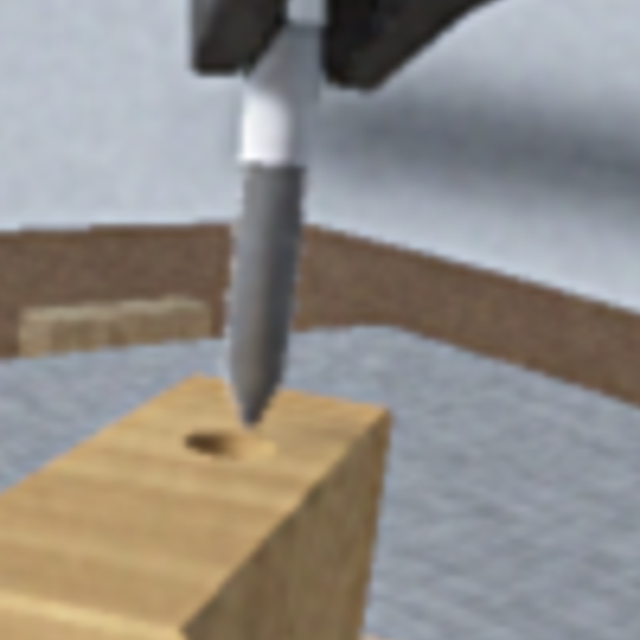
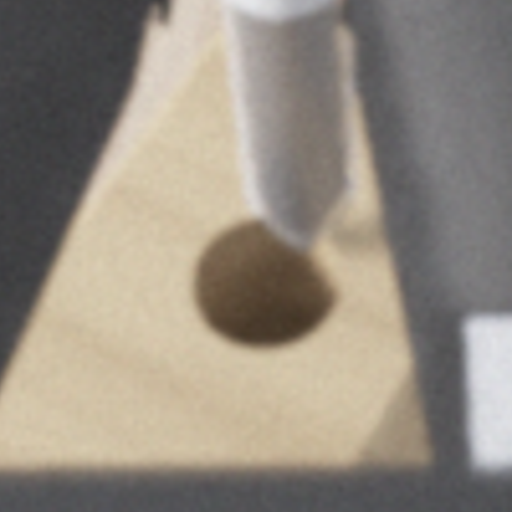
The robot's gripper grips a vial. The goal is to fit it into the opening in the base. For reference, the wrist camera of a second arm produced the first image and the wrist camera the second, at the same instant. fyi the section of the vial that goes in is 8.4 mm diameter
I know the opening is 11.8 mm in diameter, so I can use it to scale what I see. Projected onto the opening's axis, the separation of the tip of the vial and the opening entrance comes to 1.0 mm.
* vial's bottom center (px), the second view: [306, 238]
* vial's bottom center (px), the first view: [249, 431]
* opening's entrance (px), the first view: [229, 445]
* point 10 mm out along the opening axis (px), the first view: [237, 366]
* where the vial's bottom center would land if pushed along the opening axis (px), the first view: [248, 438]
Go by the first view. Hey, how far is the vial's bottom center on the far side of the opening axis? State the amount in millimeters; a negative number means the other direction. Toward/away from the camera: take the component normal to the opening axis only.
4
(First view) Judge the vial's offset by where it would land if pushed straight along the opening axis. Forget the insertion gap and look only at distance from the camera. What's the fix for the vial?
Move it toward the camera.
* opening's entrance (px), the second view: [266, 281]
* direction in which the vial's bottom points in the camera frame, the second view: [0.03, 0.68, 0.73]
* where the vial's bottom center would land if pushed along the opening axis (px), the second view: [307, 245]
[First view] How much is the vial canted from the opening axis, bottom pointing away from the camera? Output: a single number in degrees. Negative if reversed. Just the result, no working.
-0.8
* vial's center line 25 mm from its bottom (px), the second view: [290, 47]
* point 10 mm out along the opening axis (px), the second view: [258, 213]
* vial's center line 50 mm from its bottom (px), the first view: [289, 28]
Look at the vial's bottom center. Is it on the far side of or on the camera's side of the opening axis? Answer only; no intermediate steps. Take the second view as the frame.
far side
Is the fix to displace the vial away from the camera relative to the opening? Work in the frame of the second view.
No
